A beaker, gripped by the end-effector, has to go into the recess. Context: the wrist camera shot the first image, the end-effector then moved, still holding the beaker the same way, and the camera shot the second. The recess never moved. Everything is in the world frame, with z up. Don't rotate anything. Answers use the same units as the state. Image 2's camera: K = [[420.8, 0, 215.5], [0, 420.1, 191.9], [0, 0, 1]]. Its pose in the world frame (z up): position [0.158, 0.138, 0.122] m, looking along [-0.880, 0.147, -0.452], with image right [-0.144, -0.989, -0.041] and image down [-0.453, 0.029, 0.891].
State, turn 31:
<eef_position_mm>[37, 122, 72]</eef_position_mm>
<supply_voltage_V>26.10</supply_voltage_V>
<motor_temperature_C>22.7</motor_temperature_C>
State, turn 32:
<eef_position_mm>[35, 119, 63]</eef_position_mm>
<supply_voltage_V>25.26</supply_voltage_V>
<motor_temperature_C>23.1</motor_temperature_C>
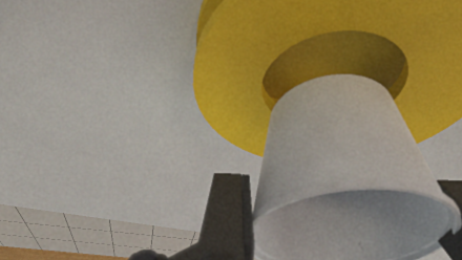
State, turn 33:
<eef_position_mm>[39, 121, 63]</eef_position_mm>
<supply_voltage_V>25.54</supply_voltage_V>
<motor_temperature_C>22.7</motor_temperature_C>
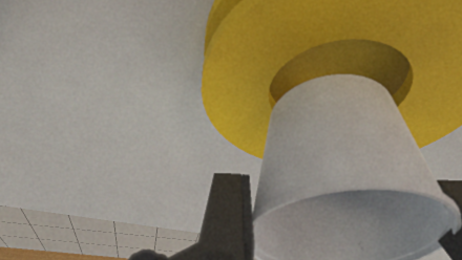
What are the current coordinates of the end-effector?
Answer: [39, 121, 63]

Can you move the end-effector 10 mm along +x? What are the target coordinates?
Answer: [49, 121, 63]

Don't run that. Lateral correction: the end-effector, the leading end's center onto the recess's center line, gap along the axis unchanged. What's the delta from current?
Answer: [-3, -4, 0]

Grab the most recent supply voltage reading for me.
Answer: 25.54 V
